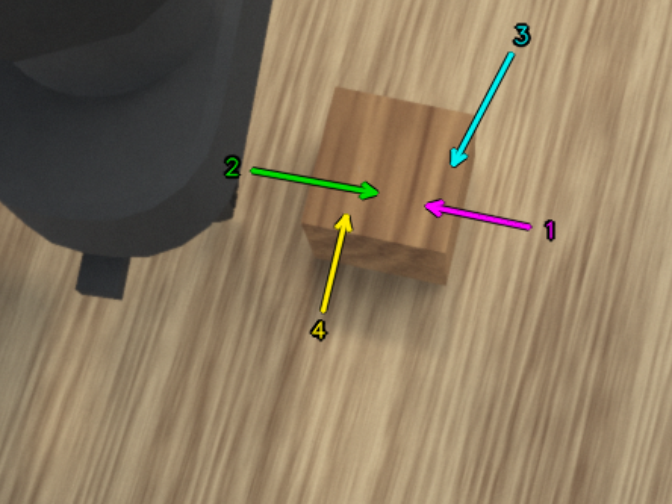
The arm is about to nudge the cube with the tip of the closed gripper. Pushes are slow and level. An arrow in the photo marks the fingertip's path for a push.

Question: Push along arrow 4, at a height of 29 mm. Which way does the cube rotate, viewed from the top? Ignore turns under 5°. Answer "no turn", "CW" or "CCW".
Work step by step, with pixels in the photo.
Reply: The push goes from (323, 310) to (346, 216).
In the photo, it goes mostly up.
The center of mass is at (392, 189). Projected to the push's height, it's at (391, 178).
The push's line passes left of the center of mass.
Pushing up, left of the center of mass, turns it clockwise.
Answer: CW
